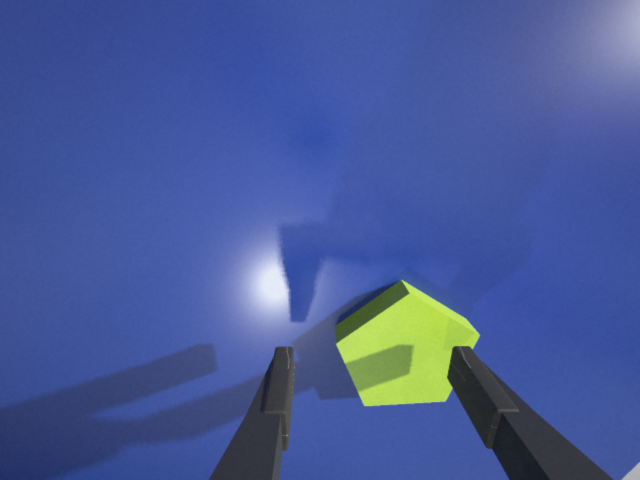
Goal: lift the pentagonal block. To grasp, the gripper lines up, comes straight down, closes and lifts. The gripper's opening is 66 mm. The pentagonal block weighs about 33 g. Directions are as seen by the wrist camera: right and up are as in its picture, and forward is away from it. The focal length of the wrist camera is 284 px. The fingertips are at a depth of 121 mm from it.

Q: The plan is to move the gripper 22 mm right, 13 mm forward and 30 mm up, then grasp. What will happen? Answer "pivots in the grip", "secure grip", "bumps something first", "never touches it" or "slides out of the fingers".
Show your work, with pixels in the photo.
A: Open fingertips: (344, 287) and (483, 287)
Their height above the table: 2 mm
Way in: clear.
The fingers overlap it by 10 mm from their tips.
They meet a corner or a slope.
That's too steep for friction to hold.
Answer: slides out of the fingers
